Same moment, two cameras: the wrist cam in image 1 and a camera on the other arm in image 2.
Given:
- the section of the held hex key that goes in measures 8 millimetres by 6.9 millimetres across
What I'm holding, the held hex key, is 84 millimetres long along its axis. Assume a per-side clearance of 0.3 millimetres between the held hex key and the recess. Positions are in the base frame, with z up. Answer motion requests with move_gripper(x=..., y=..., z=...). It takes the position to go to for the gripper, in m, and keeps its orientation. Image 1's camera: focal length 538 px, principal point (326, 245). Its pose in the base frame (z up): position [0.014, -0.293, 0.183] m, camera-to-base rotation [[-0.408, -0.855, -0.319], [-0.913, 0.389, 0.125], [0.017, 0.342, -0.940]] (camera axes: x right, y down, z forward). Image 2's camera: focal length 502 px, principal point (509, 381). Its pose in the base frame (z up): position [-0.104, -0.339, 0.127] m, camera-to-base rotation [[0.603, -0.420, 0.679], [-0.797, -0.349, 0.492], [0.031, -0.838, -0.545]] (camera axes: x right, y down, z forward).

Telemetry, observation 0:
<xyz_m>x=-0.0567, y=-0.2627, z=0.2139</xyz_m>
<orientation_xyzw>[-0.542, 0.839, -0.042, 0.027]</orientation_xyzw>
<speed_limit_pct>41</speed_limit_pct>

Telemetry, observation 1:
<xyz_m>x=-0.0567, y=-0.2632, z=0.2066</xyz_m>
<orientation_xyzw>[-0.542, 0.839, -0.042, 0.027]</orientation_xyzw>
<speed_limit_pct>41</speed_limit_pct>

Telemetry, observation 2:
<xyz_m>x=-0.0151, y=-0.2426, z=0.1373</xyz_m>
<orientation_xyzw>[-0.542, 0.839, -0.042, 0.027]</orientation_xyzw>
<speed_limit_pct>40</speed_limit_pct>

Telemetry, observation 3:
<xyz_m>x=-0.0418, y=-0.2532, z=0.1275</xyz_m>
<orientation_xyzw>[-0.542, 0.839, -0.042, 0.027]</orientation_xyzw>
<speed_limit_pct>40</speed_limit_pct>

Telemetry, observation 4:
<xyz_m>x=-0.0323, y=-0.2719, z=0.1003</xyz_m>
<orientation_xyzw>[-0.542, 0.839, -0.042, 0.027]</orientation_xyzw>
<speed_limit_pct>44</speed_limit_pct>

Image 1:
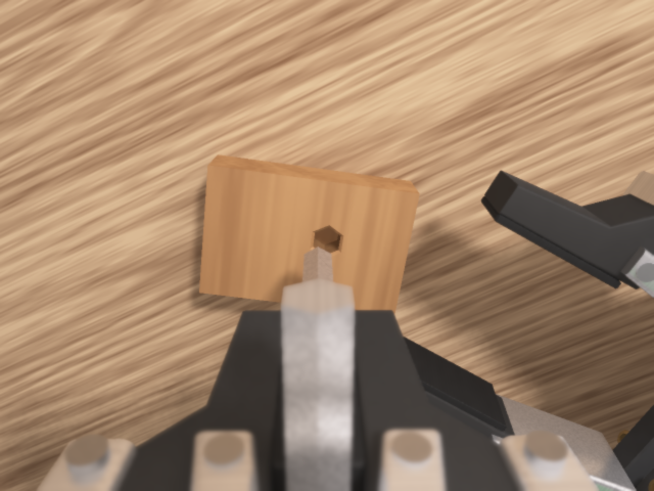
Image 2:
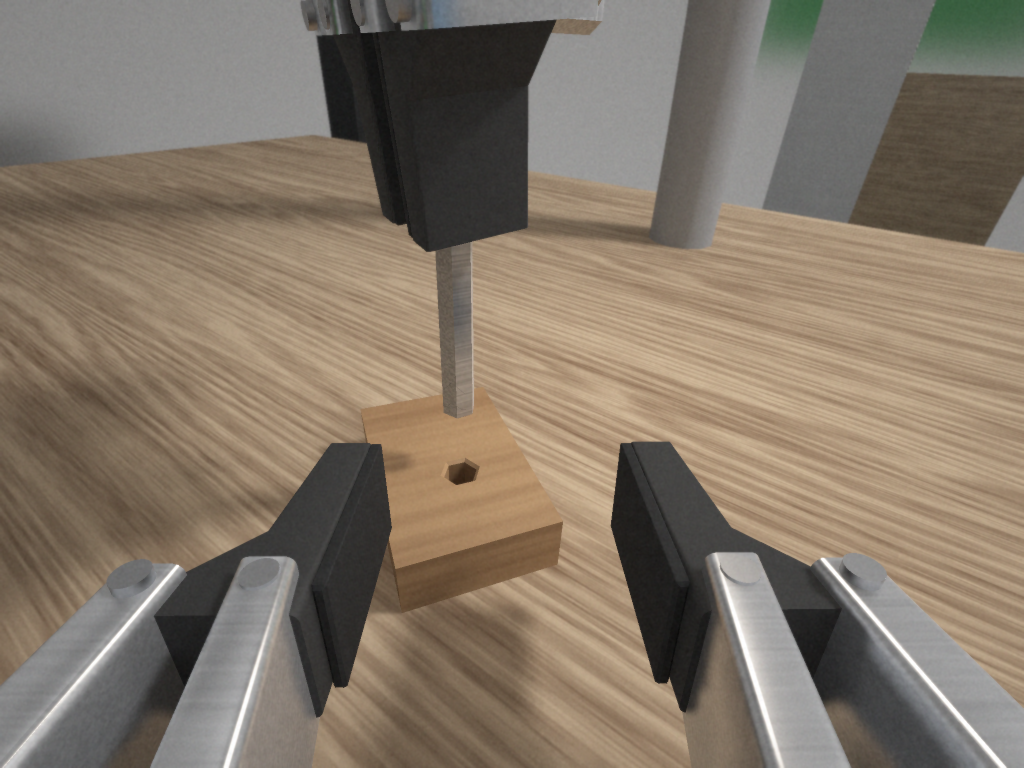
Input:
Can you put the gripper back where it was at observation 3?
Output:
move_gripper(x=-0.0418, y=-0.2532, z=0.1275)
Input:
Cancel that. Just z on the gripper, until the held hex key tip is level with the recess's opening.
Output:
move_gripper(x=-0.0323, y=-0.2719, z=0.0830)
